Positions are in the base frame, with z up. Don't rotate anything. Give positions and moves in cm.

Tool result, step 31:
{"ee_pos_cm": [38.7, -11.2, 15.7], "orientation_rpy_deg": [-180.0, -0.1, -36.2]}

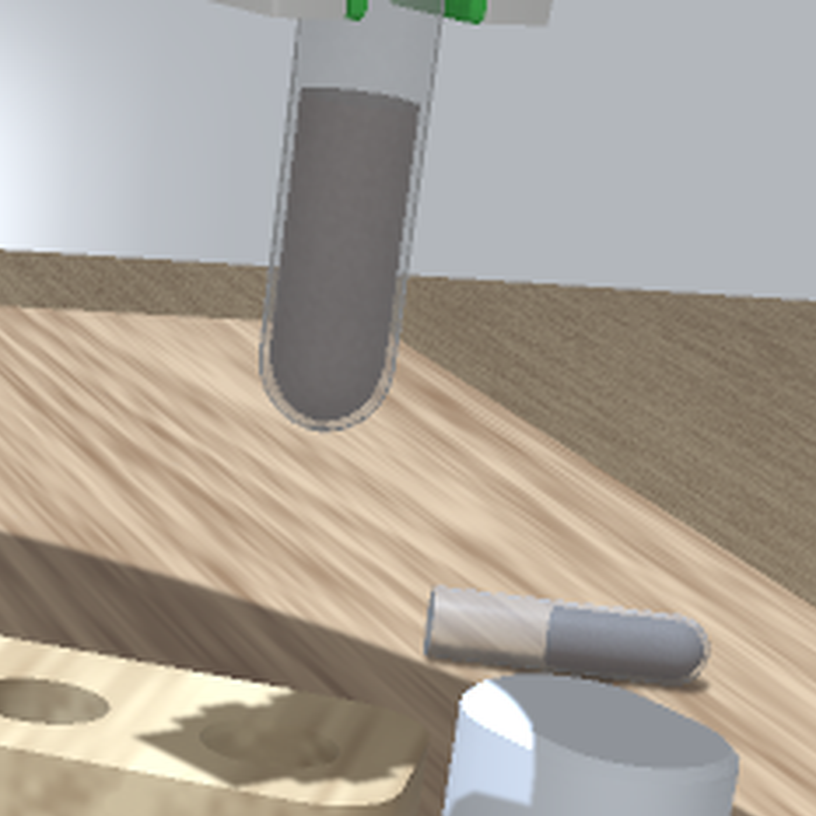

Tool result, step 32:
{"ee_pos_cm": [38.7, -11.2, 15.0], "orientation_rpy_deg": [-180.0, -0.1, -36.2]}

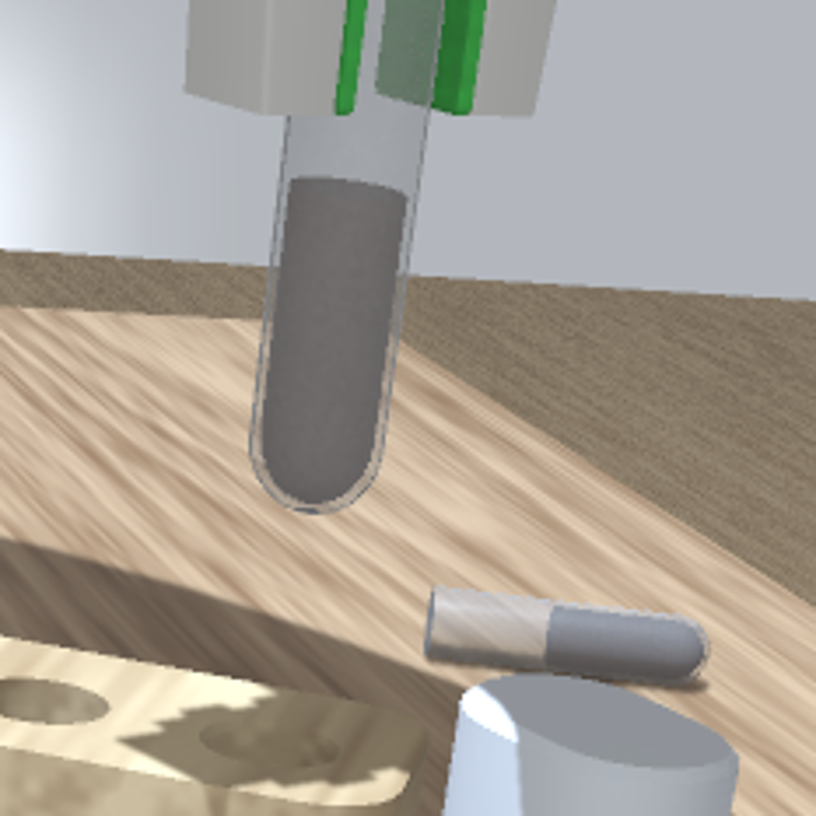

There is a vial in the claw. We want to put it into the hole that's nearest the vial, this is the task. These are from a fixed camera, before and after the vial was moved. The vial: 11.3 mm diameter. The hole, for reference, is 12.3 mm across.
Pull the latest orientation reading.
[-180.0, -0.1, -36.2]
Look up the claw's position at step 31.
[38.7, -11.2, 15.7]
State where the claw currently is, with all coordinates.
[38.7, -11.2, 15.0]
